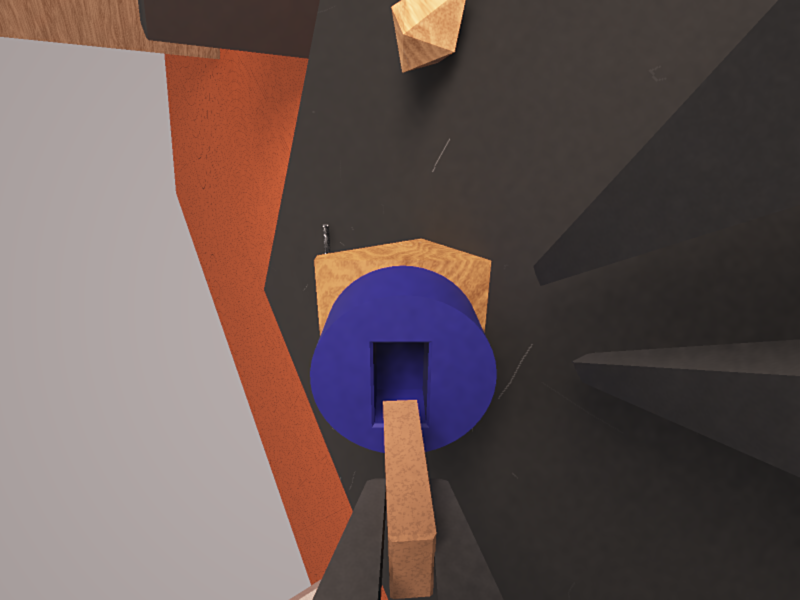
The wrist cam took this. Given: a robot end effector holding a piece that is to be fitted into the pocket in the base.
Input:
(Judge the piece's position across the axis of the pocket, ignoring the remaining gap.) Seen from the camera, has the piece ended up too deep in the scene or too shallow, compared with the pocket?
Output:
Too deep

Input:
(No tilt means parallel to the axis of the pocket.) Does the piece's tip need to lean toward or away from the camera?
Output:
It needs to lean away from the camera.

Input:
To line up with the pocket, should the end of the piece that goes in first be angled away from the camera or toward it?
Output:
away

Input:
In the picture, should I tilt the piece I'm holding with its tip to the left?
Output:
No
